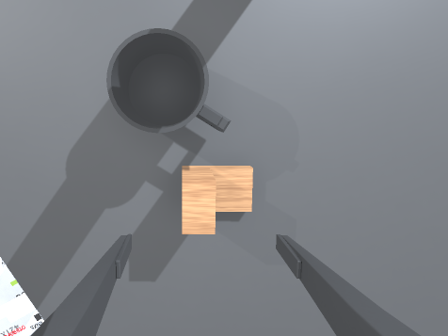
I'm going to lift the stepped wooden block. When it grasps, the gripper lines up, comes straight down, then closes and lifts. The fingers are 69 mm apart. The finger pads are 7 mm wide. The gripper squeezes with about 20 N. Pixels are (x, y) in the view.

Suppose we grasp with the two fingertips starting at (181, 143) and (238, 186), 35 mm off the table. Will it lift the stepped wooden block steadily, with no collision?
No.
